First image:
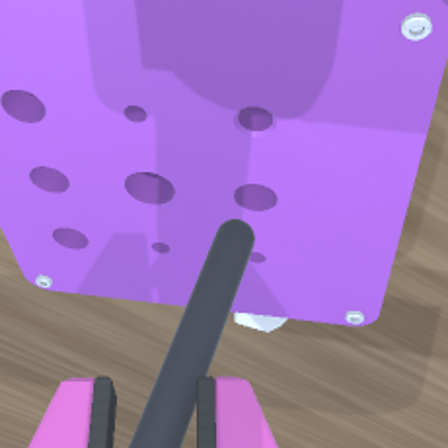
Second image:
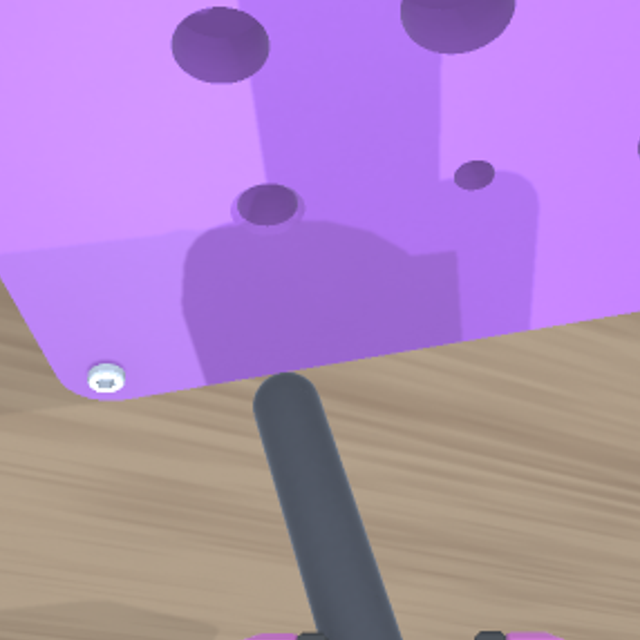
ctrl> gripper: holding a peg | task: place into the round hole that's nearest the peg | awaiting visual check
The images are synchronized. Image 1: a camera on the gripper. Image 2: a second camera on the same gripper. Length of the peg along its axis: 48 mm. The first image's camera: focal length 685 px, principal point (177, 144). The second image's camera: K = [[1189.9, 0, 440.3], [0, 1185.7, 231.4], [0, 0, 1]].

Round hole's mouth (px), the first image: (254, 122)
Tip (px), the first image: (241, 223)
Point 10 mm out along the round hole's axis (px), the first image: (248, 164)
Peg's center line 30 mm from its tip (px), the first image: (171, 403)
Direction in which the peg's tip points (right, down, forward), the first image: [0.36, -0.71, 0.60]
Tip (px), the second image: (278, 380)
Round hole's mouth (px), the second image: (268, 210)
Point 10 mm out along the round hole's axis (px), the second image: (272, 281)
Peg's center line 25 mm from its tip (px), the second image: (355, 623)
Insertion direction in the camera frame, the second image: [-0.15, -0.73, 0.67]
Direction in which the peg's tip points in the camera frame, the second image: [-0.33, -0.68, 0.65]
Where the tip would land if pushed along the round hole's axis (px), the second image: (267, 210)
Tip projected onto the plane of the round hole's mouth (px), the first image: (255, 122)
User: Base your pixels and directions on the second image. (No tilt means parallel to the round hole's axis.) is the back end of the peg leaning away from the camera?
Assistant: no
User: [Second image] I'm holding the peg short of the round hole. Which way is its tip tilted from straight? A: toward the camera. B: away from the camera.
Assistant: B
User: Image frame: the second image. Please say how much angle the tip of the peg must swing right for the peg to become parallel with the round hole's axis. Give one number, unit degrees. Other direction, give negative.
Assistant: 11
